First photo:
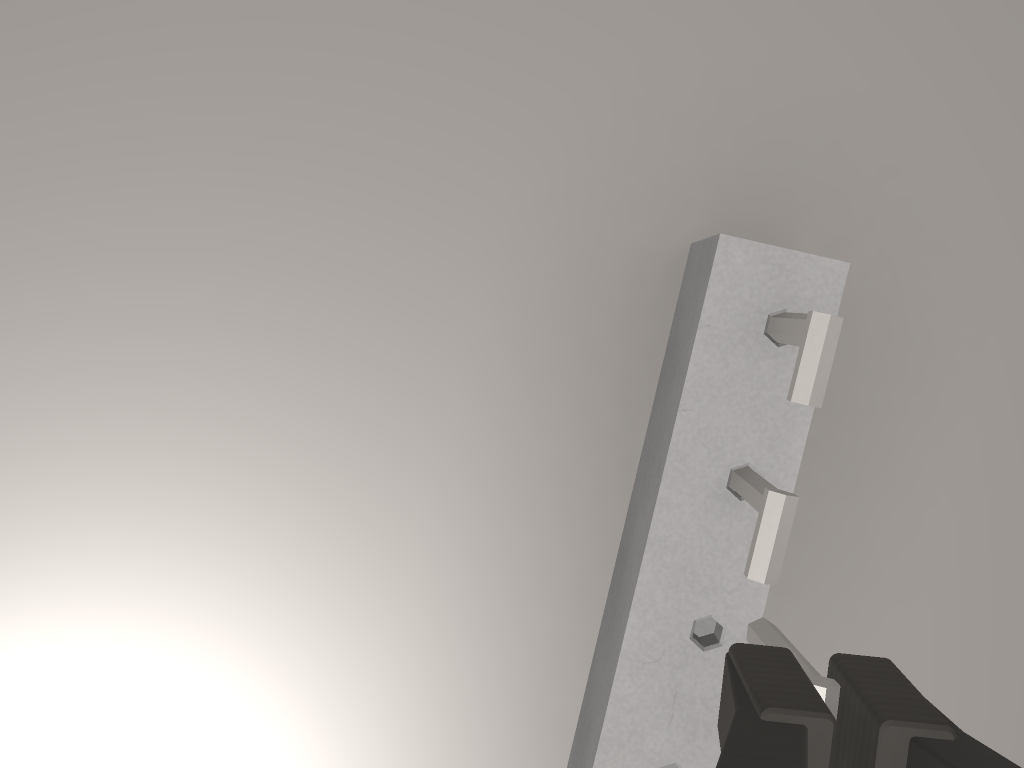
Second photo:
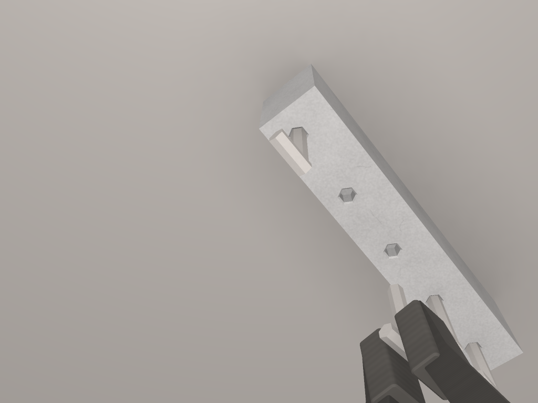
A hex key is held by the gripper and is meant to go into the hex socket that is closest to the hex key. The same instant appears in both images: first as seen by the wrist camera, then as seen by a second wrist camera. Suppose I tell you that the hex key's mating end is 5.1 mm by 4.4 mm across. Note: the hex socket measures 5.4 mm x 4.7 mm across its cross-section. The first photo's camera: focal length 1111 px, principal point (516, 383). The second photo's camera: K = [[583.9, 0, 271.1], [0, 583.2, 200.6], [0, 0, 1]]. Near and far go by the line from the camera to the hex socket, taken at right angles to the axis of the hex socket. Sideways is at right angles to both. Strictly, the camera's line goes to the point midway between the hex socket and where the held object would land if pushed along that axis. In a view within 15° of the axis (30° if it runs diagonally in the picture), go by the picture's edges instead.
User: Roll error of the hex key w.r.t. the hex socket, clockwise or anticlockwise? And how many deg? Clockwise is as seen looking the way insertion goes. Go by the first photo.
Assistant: 7 degrees anticlockwise
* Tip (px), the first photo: (760, 632)
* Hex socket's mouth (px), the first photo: (708, 633)
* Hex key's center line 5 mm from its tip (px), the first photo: (768, 642)
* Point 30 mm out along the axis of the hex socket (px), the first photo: (742, 697)
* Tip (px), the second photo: (394, 289)
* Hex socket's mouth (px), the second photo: (392, 251)
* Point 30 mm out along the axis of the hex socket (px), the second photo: (409, 301)
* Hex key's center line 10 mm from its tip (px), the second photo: (399, 308)
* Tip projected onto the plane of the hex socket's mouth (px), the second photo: (389, 269)
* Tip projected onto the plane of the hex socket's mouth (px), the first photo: (745, 610)
